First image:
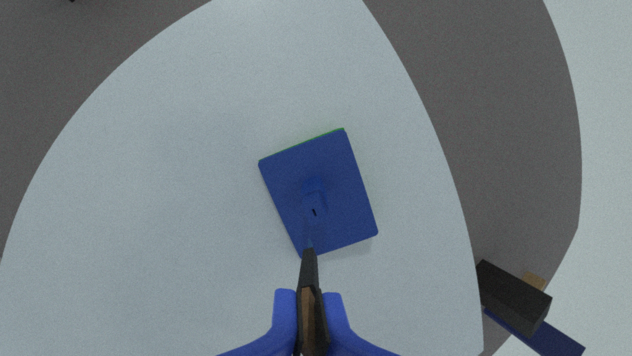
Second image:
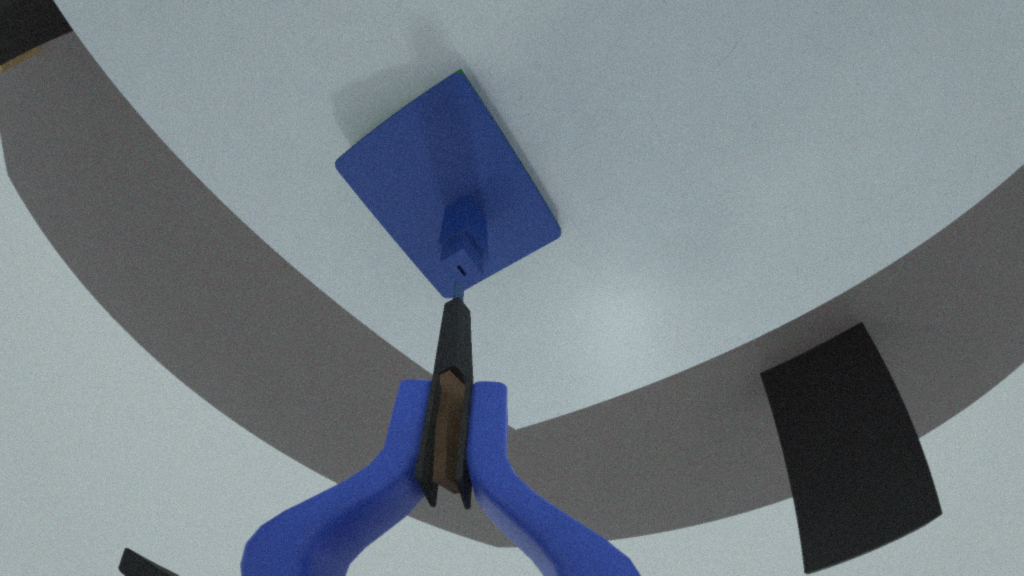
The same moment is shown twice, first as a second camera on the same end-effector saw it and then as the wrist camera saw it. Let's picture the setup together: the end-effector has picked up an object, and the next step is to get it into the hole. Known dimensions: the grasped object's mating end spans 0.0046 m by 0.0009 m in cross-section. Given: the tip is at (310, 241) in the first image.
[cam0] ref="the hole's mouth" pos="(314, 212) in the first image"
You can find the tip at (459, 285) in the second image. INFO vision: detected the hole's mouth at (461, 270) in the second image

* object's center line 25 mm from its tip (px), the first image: (309, 270)
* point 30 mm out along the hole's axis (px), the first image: (314, 236)
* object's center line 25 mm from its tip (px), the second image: (455, 338)
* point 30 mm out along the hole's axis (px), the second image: (458, 320)
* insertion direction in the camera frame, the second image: [-0.08, -0.56, 0.82]
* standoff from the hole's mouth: 22.1 mm
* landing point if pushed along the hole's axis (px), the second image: (461, 252)
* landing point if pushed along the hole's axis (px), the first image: (311, 223)
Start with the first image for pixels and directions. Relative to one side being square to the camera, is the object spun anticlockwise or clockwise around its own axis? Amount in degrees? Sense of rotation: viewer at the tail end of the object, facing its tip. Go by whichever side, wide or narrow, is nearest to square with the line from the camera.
Unclear from this view: probably between 0.0 degrees and 33.0 degrees anticlockwise. I'd look again from closer, or from another side.
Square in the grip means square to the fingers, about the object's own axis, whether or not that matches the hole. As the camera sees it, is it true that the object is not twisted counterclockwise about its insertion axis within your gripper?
No
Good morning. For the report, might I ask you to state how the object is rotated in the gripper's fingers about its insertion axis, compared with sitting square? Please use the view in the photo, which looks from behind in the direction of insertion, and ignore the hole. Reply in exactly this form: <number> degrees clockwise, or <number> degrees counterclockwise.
28.5 degrees counterclockwise
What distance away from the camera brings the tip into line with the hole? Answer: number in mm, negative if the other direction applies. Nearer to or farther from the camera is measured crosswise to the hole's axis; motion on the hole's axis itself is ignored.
-7.5
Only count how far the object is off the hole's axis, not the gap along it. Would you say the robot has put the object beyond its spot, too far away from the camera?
Yes
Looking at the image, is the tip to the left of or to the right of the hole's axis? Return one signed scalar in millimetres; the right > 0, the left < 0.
-1.6
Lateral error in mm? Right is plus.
-1.6 mm
